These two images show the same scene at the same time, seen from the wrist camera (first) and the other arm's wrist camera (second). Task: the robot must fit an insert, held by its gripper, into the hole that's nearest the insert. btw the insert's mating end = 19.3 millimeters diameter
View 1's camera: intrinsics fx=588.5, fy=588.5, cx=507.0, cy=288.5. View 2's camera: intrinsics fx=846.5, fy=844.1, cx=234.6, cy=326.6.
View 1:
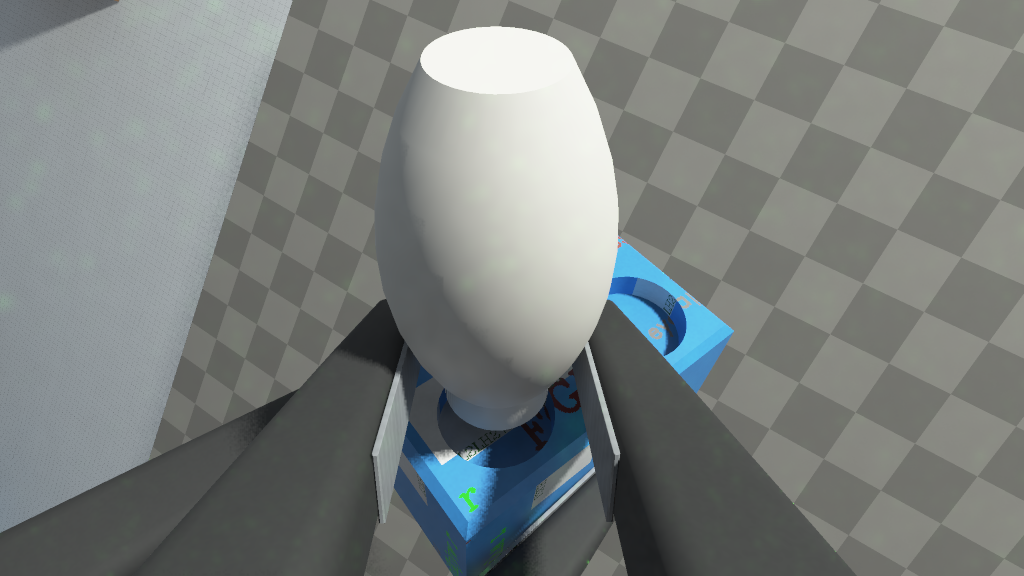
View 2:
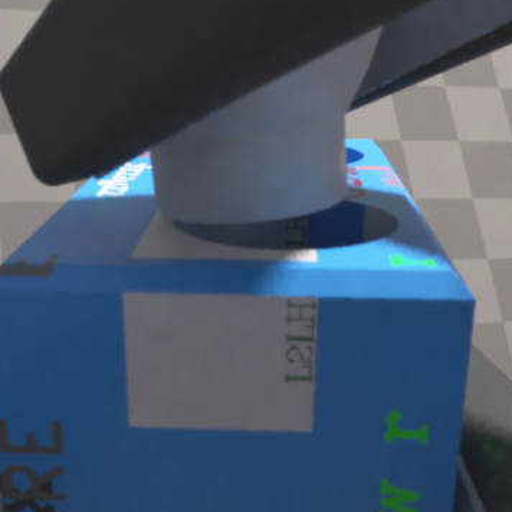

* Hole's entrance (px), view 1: (496, 411)
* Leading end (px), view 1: (496, 387)
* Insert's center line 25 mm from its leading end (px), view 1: (496, 296)
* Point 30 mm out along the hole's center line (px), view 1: (503, 314)
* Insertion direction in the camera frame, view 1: [-0.05, 0.63, 0.77]
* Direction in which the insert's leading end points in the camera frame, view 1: [-0.01, 0.70, 0.71]
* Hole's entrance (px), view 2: (285, 219)
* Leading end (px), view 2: (251, 202)
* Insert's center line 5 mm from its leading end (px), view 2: (247, 152)
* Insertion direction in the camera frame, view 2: [0.00, 0.93, 0.36]
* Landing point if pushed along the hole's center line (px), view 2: (251, 212)
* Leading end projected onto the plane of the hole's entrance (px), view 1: (496, 390)
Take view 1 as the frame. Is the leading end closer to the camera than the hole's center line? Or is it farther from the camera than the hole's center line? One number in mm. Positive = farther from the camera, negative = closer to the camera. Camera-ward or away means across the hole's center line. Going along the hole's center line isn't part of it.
4.3
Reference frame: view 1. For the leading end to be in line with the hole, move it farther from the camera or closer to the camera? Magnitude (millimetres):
4.3 mm closer
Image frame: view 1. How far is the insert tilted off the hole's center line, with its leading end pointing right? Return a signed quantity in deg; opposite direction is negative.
2
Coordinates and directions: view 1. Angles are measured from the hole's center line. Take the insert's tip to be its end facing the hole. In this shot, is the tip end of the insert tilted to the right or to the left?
It's tilted to the right.
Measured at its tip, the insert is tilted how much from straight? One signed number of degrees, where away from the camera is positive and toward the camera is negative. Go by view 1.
-5°
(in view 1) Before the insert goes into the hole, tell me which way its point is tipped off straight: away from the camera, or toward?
Toward
